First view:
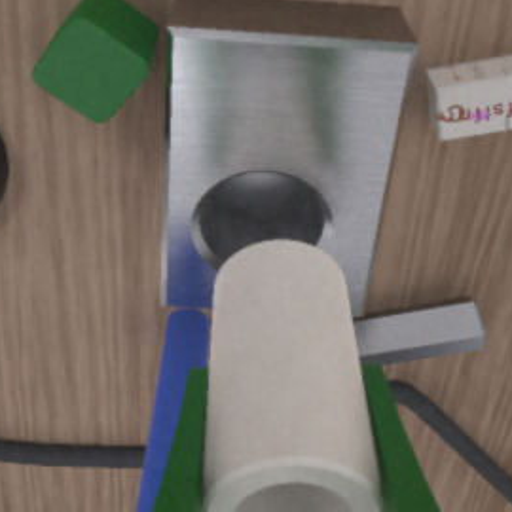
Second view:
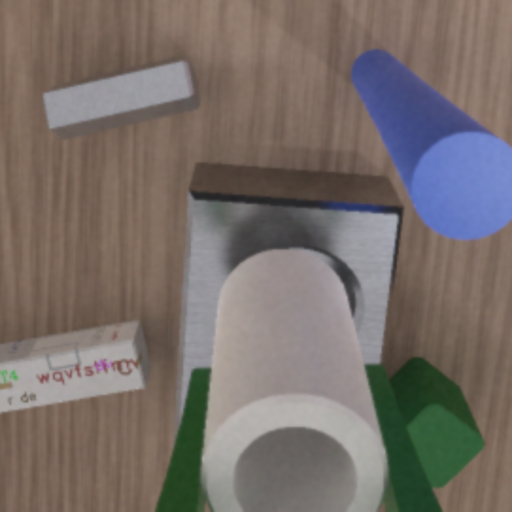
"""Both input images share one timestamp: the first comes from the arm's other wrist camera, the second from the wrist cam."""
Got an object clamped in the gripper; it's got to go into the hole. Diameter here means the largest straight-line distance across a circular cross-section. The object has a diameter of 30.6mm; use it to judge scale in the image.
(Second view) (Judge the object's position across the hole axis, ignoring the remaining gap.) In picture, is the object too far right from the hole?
No
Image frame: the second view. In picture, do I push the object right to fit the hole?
Yes
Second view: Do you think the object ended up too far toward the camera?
Yes
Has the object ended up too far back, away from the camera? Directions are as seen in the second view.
No
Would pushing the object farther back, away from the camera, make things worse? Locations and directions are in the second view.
No
